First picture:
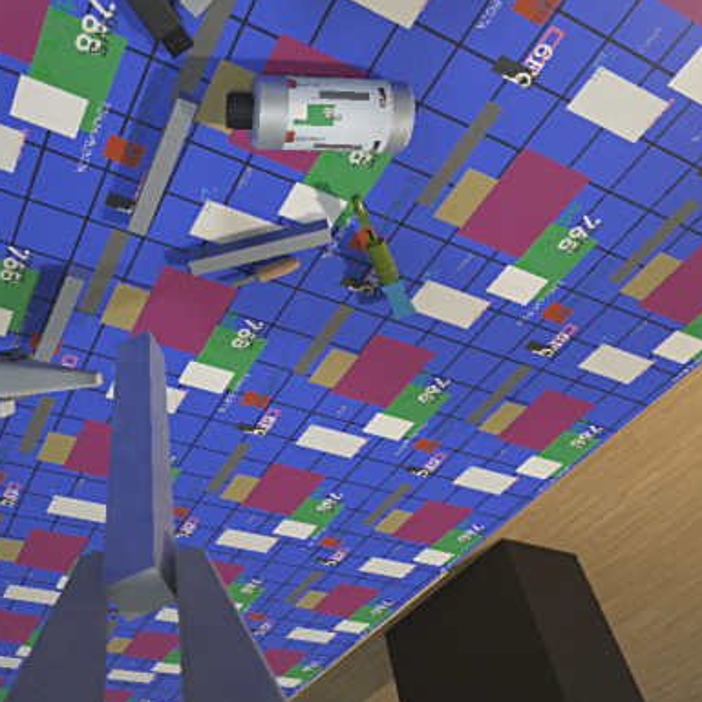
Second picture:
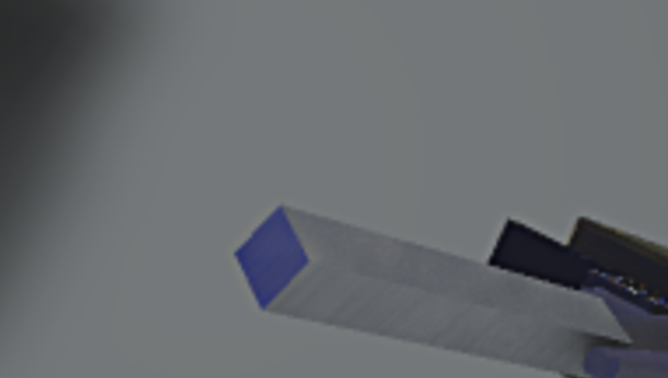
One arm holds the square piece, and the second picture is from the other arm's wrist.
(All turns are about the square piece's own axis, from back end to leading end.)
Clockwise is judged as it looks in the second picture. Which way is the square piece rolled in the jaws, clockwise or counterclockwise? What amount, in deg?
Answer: 26° clockwise

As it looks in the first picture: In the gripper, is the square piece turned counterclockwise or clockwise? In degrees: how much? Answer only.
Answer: 26° counterclockwise

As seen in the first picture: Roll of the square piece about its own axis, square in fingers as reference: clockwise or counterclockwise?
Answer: counterclockwise

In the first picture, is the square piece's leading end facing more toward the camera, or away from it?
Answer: away

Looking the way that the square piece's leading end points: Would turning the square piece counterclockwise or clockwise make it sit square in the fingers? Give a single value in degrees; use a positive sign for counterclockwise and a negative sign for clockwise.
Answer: -26
